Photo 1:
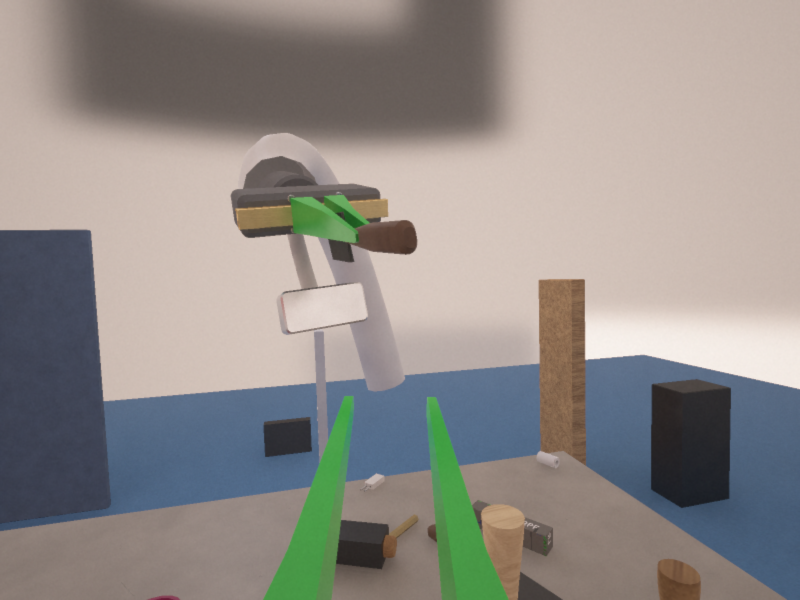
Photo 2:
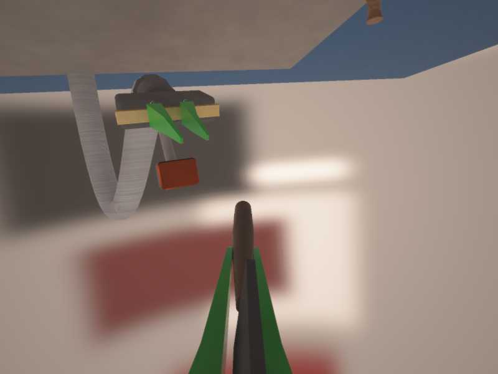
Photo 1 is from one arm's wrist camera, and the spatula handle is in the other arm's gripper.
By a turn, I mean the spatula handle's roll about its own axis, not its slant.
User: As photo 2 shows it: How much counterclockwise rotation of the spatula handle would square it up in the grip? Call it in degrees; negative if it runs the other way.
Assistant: +6
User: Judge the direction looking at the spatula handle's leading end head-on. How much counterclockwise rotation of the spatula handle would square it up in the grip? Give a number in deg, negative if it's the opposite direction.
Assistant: -6
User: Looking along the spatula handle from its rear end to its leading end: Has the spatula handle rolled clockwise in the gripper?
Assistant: yes
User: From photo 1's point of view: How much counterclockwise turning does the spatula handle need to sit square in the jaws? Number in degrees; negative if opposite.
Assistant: -6
